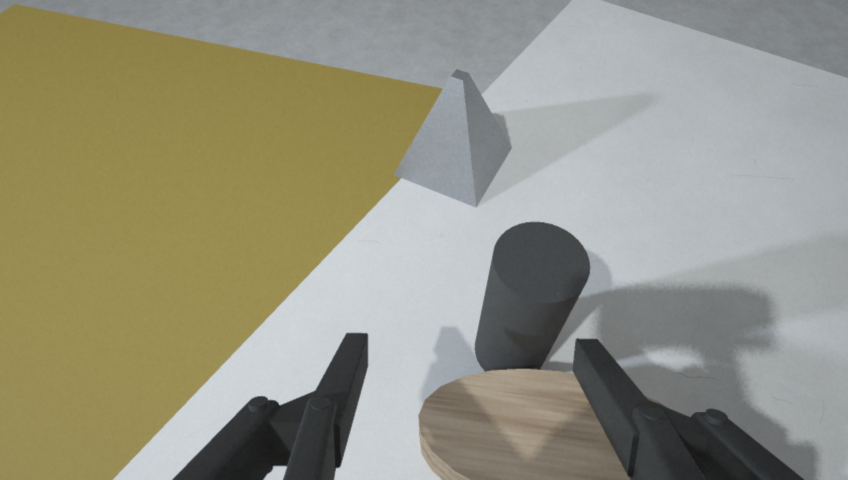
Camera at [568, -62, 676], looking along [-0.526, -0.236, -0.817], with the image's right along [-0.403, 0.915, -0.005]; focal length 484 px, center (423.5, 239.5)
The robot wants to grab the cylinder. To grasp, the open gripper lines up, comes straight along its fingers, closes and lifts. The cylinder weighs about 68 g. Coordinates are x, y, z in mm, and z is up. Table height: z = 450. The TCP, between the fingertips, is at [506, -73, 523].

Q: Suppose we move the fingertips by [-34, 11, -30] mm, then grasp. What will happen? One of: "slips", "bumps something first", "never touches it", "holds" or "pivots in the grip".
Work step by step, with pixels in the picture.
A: Open fingertips: [437, 318] and [601, 322]
Their height above the table: 43 mm
Way in: clear.
The fingers overlap it by 20 mm from their tips.
Width at the pads: 33 mm
Once gripped, the pads press on it about 5° from head-on.
Weight: about 68 g
Center of mass: [522, 311]
The pads can hold that.
Answer: holds
